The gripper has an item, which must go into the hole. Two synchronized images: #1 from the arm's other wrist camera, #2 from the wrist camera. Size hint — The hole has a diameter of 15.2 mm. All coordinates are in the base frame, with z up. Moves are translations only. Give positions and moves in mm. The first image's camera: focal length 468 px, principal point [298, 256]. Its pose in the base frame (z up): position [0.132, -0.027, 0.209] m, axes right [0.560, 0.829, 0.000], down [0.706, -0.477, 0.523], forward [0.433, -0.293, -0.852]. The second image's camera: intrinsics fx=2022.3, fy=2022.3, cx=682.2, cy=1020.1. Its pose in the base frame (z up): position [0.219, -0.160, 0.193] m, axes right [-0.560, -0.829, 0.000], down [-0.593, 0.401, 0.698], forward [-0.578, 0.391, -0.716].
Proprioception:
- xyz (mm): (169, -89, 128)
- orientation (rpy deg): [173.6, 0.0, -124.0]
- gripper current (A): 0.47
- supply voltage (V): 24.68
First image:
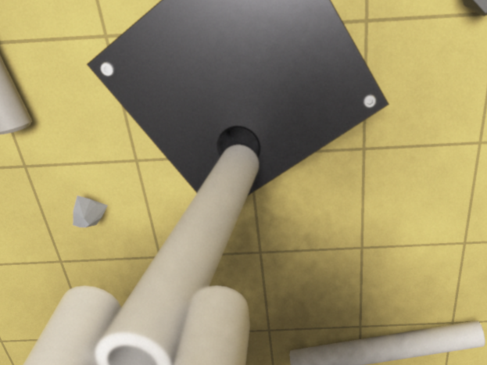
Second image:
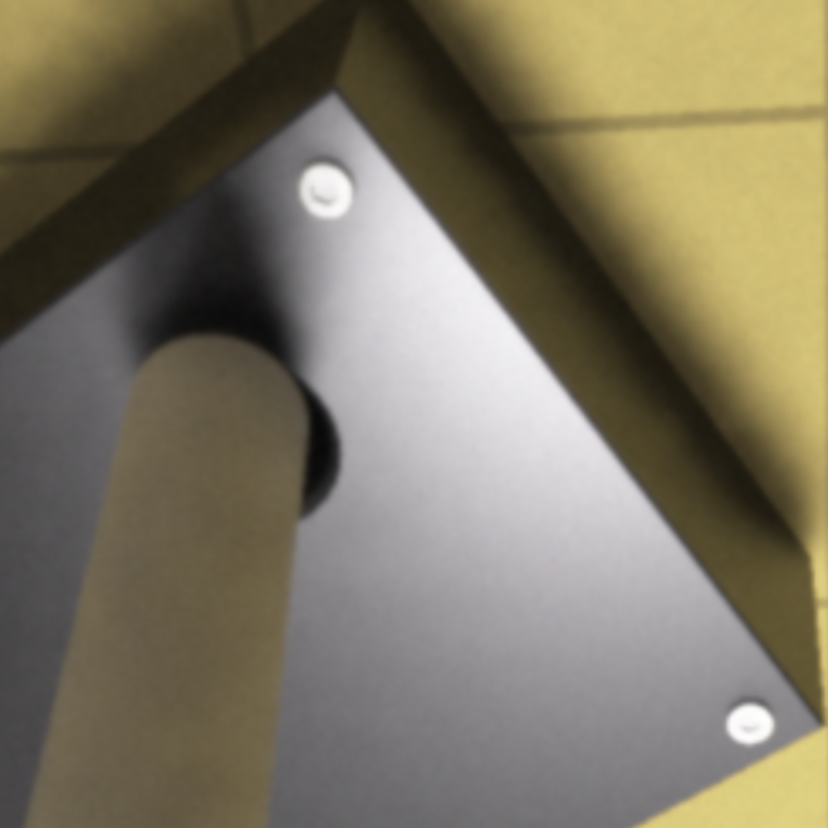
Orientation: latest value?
[173.6, 0.0, -124.0]

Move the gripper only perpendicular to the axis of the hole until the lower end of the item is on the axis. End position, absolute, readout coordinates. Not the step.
(165, -87, 128)
